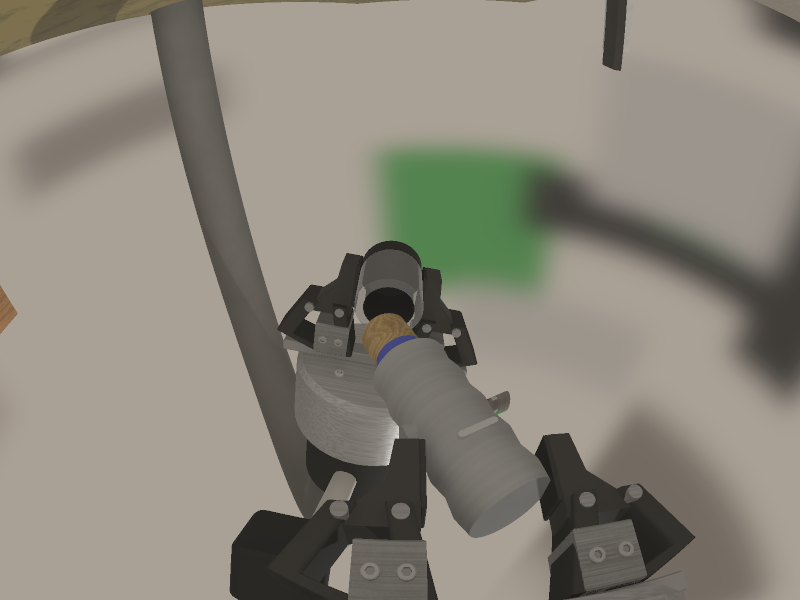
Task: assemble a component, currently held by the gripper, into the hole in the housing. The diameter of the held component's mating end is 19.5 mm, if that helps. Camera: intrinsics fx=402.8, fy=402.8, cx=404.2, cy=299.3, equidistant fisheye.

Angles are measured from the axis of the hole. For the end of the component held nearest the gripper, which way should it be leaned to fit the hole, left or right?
left
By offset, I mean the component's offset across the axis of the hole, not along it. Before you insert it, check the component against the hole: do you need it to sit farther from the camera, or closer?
Closer
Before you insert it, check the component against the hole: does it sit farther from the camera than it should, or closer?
Farther
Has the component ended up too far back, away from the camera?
Yes
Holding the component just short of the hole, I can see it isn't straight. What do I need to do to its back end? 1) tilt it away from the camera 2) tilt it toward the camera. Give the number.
1
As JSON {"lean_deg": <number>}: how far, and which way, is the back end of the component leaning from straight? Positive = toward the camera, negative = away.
{"lean_deg": 4}
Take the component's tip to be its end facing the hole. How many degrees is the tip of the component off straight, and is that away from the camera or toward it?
4°, away from the camera
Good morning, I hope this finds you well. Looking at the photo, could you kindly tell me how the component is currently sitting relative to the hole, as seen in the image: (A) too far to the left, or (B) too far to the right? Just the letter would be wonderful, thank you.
A
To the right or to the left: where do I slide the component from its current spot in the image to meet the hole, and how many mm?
To the right, 1 mm
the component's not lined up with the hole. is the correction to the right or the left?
to the right
